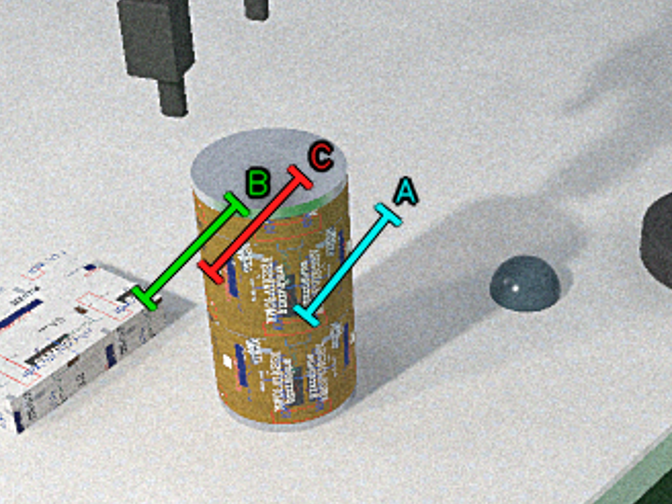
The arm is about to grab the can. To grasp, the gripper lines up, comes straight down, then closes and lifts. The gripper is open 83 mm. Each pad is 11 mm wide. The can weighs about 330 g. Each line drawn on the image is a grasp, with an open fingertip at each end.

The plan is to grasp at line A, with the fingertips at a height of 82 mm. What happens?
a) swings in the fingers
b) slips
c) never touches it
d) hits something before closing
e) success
b
